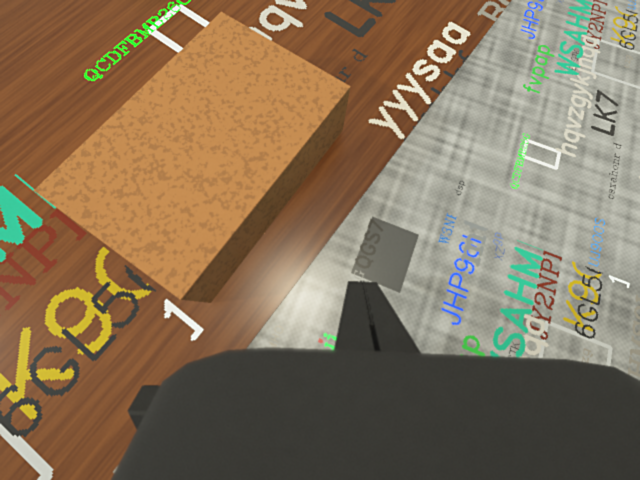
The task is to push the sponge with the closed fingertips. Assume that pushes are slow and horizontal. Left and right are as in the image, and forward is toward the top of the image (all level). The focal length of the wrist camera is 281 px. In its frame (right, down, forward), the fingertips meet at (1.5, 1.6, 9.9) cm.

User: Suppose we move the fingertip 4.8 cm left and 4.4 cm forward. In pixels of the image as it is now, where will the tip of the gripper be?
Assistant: (232, 170)

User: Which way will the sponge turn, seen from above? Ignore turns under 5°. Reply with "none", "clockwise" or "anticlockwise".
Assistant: none
